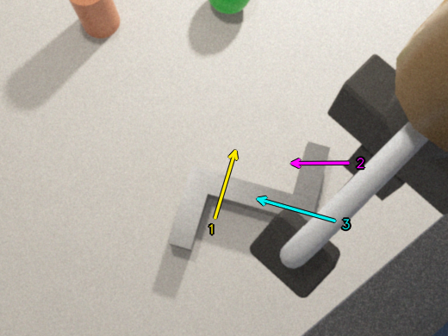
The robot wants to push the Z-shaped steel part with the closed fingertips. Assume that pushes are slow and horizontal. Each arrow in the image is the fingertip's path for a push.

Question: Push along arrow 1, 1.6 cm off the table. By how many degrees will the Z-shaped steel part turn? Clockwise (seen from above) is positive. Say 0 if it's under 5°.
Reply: 38
